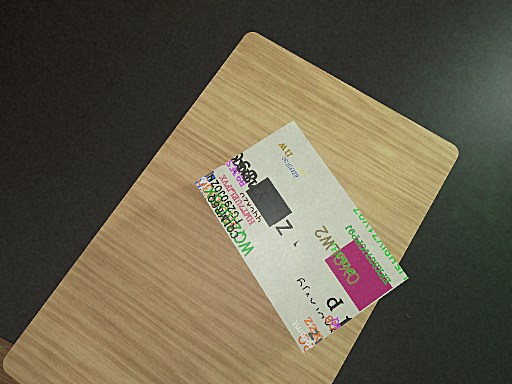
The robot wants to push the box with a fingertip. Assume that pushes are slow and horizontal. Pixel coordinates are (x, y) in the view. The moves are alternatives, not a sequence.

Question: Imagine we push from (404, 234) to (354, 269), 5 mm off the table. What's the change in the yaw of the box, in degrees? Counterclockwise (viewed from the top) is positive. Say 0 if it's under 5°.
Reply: -19

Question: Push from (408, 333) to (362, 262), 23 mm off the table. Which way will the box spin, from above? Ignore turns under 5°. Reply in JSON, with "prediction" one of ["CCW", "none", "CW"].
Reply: {"prediction": "CCW"}

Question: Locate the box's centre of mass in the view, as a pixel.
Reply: (294, 231)
